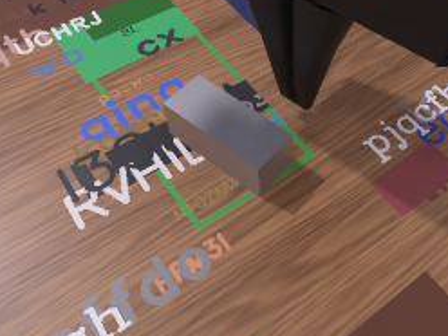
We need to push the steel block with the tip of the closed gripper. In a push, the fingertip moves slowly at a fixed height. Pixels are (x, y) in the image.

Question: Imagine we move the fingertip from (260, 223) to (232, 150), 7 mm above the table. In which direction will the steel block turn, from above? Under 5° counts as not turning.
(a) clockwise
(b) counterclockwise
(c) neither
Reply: b
